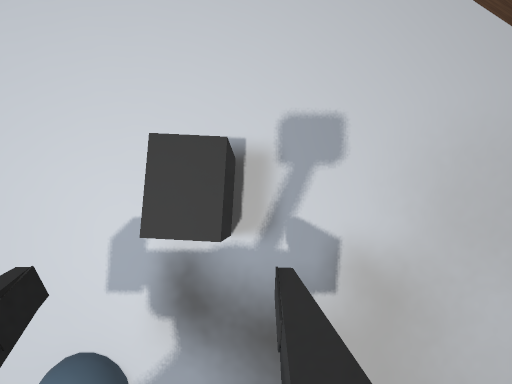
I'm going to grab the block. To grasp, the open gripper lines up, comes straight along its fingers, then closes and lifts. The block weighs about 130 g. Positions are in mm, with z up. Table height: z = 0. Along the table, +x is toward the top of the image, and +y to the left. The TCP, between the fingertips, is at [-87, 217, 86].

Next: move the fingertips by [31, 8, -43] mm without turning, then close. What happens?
It's held firmly, and lifts cleanly.

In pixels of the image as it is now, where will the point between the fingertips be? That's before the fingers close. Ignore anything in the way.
[171, 211]

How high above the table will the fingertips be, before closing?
43 mm
